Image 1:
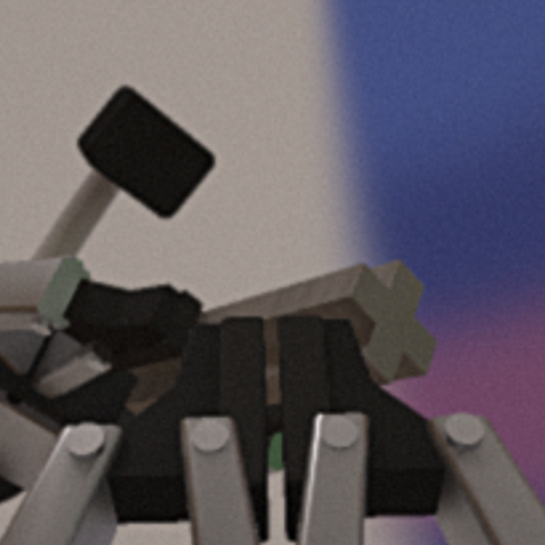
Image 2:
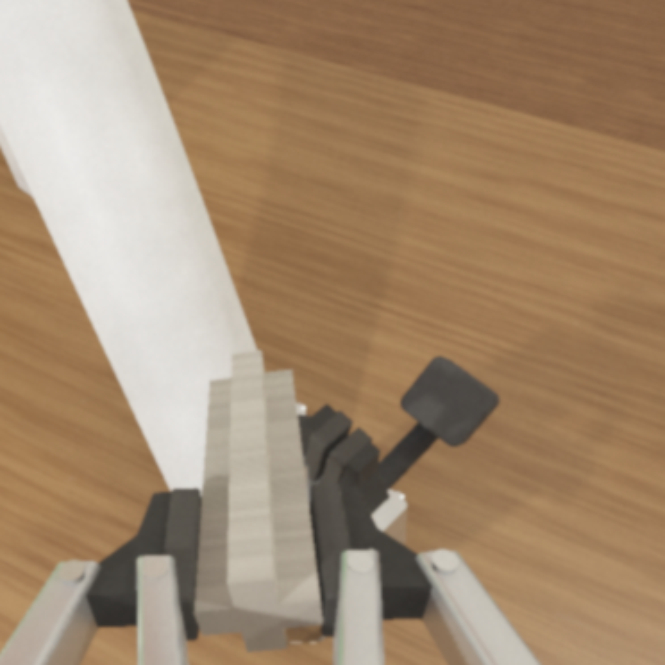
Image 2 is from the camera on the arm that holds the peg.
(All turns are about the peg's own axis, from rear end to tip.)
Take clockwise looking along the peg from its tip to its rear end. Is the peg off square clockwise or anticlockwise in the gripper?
Clockwise
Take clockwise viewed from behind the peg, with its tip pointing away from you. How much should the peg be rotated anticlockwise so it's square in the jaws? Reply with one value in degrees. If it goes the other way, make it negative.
-7
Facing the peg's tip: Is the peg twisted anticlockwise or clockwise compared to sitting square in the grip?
Clockwise
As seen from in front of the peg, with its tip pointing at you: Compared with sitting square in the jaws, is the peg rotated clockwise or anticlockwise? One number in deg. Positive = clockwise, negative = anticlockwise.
7
